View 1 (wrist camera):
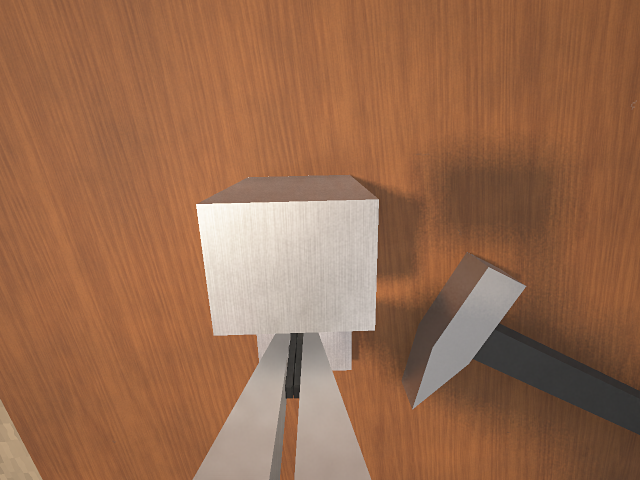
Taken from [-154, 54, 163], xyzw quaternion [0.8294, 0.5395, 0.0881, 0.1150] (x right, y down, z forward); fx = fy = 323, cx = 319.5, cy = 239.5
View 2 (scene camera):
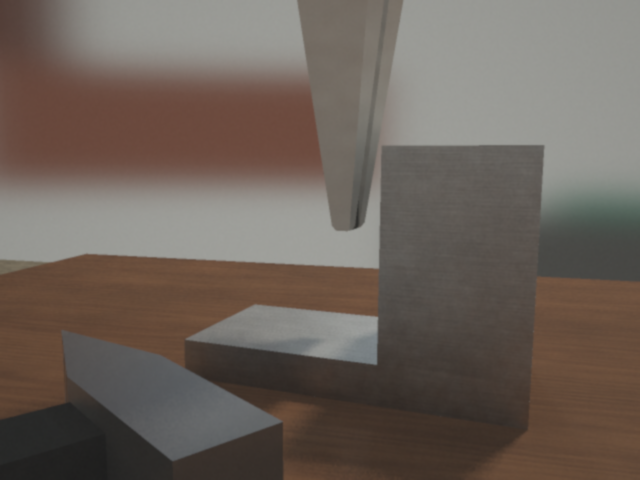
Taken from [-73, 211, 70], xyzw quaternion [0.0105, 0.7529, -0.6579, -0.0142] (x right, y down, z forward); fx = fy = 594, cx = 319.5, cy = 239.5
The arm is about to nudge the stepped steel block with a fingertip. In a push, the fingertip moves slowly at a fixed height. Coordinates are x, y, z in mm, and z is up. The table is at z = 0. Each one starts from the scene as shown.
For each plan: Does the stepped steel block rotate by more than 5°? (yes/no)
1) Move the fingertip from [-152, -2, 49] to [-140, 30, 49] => yes
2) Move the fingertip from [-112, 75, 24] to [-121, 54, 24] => yes
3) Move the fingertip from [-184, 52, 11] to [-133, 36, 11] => no
